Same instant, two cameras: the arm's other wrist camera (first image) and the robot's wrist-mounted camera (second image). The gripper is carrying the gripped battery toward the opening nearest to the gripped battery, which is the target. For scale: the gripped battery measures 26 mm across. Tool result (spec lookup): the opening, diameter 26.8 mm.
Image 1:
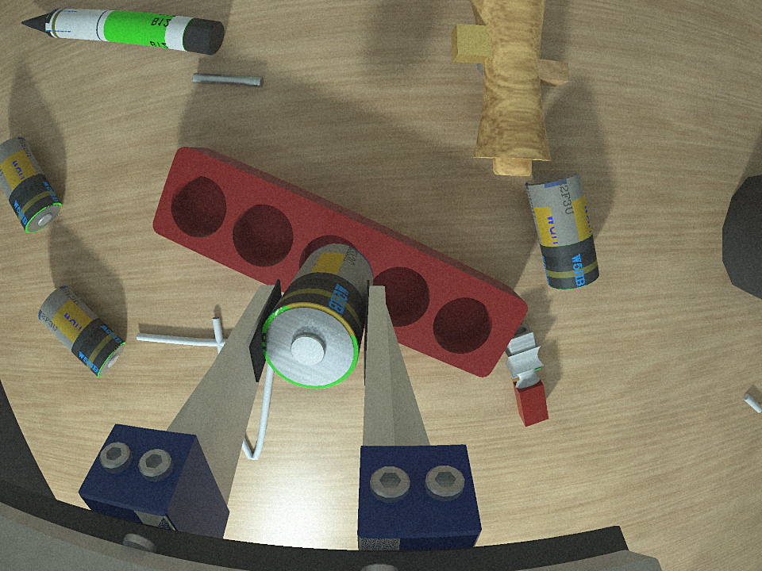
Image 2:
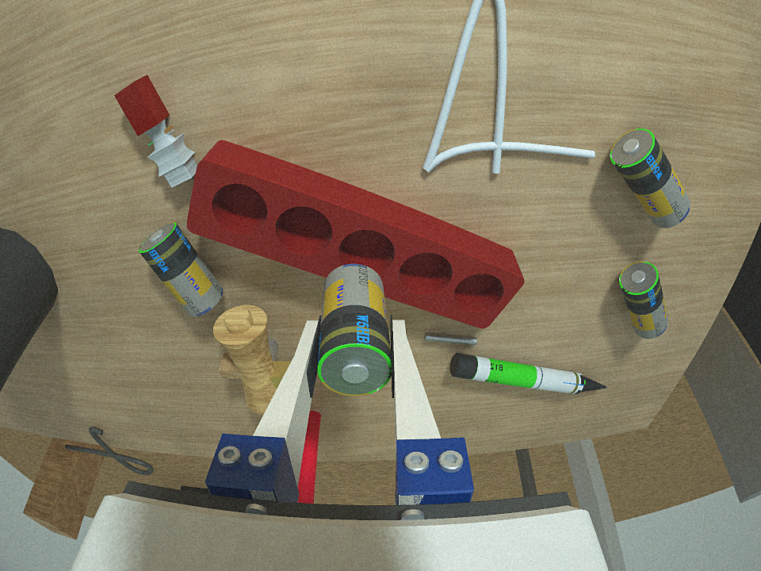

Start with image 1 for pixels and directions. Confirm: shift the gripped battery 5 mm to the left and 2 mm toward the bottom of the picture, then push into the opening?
Not yet. Swing the gripped battery's tail end 3.8° to the right and 5.9° toward the top of the picture, pivoting on its tip. Then make that move, and guide it straight in.
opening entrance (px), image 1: (330, 266)
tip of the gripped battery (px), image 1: (337, 277)
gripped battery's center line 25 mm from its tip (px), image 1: (325, 307)
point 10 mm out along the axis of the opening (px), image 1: (327, 272)
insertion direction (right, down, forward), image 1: [0.00, -0.29, 0.96]
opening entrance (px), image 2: (366, 253)
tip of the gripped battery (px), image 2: (353, 288)
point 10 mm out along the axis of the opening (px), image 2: (366, 266)
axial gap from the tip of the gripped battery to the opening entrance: 23 mm
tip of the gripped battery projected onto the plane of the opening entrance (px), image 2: (355, 256)
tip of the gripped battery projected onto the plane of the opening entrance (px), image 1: (342, 262)
